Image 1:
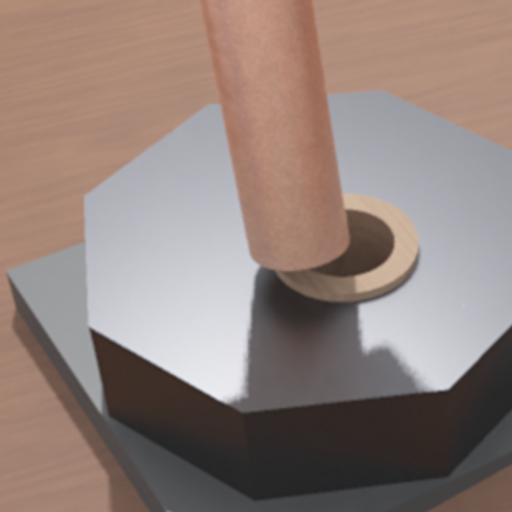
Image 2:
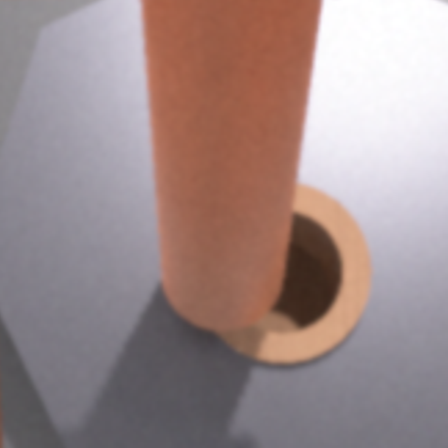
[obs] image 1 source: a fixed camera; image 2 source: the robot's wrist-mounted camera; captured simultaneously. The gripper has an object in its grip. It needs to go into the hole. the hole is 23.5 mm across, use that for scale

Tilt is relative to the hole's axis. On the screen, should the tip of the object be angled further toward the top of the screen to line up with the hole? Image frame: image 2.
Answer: Yes

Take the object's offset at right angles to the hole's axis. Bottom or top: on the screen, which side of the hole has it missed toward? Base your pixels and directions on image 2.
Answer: bottom

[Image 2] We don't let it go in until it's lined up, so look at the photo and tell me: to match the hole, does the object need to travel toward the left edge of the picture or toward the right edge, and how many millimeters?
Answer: Toward the right edge, 12 mm

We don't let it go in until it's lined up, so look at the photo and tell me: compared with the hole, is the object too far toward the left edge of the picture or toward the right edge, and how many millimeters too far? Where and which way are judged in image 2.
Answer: Toward the left edge, 12 mm
